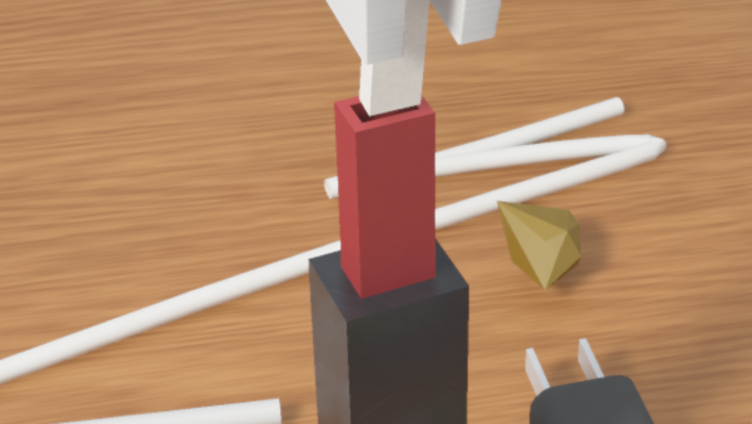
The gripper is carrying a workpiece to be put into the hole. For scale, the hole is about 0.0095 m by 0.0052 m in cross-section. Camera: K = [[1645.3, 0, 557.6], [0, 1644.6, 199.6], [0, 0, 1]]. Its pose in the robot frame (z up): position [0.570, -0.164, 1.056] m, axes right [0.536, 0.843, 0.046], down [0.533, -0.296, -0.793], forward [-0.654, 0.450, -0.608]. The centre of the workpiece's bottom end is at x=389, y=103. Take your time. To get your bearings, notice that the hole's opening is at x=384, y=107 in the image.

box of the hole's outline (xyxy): [349, 91, 419, 123]
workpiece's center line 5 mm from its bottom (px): x=391, y=79
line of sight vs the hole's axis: 56°
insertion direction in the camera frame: [-0.05, 0.79, 0.61]
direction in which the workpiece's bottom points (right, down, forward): [-0.13, 0.70, 0.70]
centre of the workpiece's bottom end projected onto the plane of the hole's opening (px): x=390, y=114
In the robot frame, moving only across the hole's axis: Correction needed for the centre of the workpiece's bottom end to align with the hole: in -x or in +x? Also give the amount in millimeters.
-x, 2.1 mm
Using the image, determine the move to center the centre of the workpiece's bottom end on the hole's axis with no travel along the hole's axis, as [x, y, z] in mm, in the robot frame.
[-2.1, 0.2, 0.0]
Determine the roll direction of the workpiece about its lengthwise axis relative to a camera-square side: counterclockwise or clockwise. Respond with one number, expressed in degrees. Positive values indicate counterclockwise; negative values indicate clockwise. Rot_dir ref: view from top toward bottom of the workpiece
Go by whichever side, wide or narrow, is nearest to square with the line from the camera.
+25
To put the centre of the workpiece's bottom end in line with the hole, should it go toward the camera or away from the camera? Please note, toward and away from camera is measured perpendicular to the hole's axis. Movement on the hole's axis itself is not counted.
away
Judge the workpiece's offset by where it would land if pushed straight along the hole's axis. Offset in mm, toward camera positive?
1.9 mm
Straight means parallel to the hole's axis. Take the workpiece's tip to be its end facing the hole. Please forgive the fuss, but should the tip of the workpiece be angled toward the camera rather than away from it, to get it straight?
Yes
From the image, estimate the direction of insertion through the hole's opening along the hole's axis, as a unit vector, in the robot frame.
[0.00, 0.00, -1.00]
